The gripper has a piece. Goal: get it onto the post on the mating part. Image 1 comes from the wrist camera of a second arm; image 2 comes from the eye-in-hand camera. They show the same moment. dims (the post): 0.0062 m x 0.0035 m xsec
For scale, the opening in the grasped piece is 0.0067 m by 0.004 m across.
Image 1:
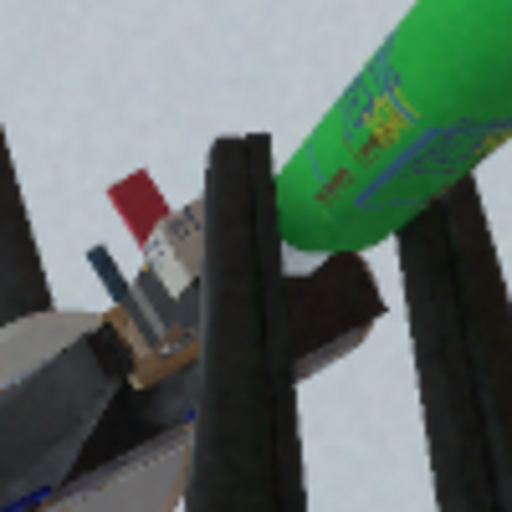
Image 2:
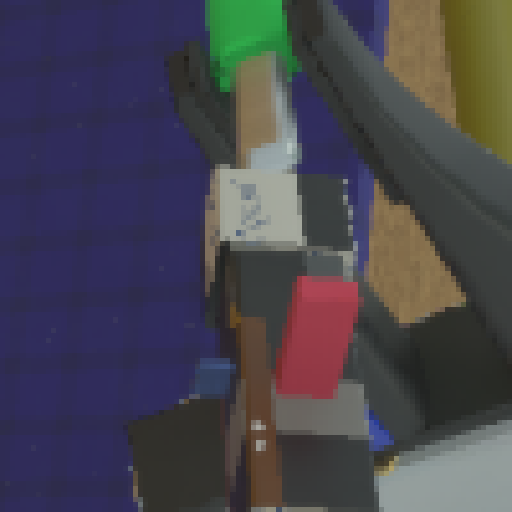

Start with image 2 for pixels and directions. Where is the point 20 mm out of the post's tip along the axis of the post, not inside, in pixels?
(284, 290)
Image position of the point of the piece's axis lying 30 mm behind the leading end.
(293, 431)
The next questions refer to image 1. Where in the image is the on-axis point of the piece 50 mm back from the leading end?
(169, 317)
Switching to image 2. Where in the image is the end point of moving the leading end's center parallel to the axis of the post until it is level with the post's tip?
(259, 122)
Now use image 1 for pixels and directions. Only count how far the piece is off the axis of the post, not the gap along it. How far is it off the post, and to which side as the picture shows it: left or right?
1 mm to the left
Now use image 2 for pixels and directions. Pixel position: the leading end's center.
(270, 214)
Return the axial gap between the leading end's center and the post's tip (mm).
15 mm
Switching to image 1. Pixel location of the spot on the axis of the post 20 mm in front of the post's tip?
(239, 297)
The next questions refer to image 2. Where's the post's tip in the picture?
(269, 165)
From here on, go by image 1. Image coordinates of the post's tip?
(281, 255)
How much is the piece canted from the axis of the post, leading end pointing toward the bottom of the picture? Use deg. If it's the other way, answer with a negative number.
0
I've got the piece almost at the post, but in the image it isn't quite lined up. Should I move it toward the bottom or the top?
bottom
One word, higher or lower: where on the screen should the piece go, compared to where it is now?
lower
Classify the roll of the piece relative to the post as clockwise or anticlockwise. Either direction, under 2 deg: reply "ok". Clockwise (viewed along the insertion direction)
clockwise
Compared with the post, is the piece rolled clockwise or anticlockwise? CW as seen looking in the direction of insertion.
clockwise
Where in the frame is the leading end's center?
(238, 233)
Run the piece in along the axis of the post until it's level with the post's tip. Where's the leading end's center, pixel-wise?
(269, 196)
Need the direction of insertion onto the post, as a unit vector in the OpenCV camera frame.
[0.04, -0.22, -0.97]
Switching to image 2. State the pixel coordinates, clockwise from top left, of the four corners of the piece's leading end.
(213, 164), (346, 174), (324, 261), (197, 252)
